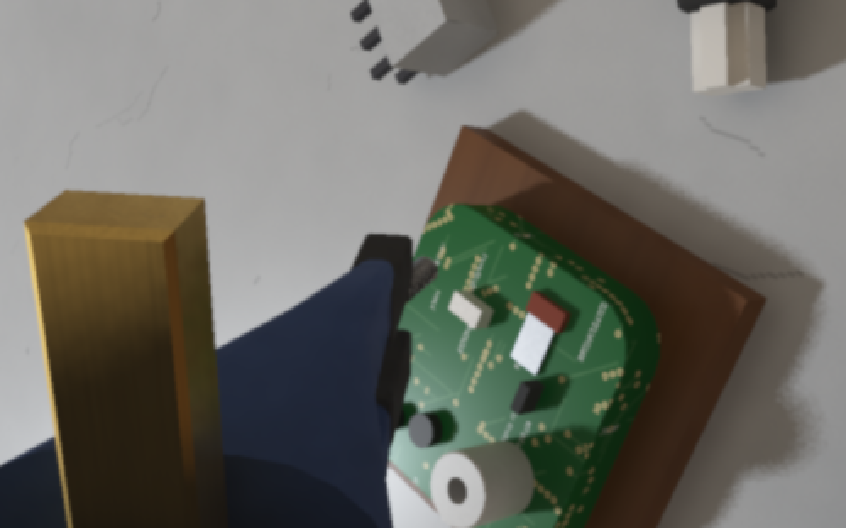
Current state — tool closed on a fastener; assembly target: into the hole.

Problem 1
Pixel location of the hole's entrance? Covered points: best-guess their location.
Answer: (457,490)
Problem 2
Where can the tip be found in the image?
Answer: (426,268)
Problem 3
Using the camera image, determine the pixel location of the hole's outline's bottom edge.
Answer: (458,504)
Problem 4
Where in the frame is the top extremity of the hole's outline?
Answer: (455,476)
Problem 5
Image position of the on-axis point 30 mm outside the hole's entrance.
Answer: (331,524)
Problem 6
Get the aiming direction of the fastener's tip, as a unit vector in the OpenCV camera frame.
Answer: [0.34, -0.34, 0.88]
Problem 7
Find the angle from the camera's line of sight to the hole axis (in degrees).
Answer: 45°
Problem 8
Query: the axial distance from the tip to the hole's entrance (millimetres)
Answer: 12.0 mm
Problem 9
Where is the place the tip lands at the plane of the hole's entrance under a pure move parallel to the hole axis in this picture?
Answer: (472,267)
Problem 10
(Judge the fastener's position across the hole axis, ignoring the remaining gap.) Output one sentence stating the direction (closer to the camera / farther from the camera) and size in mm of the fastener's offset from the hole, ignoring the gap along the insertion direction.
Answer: The fastener is 11.6 mm closer to the camera.
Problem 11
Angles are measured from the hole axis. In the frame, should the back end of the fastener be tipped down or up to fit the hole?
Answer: up
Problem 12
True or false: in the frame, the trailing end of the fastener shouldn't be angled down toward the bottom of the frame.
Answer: True
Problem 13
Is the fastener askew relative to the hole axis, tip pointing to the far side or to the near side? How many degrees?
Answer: far side, 13°
